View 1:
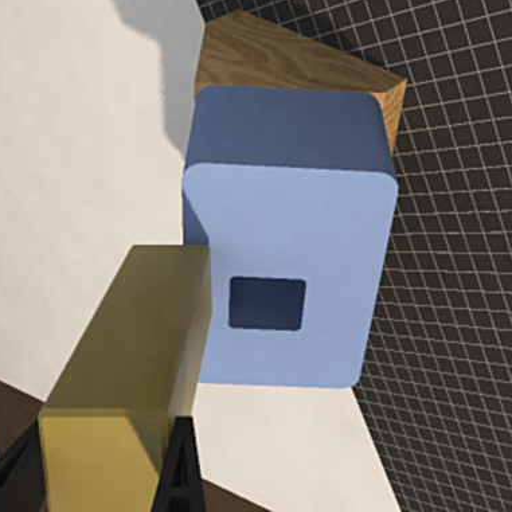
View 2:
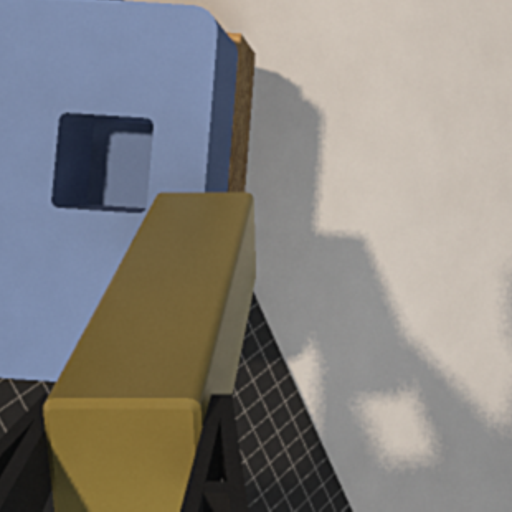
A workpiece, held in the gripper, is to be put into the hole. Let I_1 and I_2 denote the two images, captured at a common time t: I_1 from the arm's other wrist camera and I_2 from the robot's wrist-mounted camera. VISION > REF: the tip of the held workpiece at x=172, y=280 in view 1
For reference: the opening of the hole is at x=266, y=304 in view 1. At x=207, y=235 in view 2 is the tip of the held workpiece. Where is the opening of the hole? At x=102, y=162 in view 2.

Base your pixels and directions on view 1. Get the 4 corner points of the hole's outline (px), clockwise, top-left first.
x=229, y=275, x=307, y=279, x=300, y=331, x=227, y=328
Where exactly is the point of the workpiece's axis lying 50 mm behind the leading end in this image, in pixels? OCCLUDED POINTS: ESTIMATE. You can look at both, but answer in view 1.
x=145, y=355
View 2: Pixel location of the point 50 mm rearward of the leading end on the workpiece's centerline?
x=173, y=330
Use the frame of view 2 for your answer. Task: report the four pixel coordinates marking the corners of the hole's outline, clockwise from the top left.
x=59, y=112, x=154, y=118, x=146, y=214, x=50, y=207
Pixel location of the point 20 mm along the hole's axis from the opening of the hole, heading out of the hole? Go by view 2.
x=81, y=161
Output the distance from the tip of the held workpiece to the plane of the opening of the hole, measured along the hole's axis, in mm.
7.8 mm
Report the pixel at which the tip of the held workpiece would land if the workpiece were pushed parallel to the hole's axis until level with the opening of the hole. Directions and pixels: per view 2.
x=211, y=234
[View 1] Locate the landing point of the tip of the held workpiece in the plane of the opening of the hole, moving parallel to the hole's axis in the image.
x=174, y=264
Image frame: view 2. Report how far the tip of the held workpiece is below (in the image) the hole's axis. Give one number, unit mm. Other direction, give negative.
20.3
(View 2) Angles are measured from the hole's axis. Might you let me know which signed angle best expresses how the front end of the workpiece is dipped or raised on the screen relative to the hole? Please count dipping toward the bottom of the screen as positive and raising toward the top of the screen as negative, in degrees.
-21.0°
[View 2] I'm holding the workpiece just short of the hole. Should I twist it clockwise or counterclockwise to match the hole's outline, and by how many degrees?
Clockwise, 3.8 degrees.
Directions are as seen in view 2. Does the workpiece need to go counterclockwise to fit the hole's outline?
No
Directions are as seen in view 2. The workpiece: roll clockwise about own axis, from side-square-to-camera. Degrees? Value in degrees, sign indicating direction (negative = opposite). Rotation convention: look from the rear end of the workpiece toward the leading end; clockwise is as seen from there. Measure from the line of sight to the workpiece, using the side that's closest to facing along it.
-20.0
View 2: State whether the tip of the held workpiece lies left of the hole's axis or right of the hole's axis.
Right
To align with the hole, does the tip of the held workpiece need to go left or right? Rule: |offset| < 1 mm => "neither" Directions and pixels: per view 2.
Left
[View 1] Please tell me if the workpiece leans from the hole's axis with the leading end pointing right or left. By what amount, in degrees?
Right, 2.5°
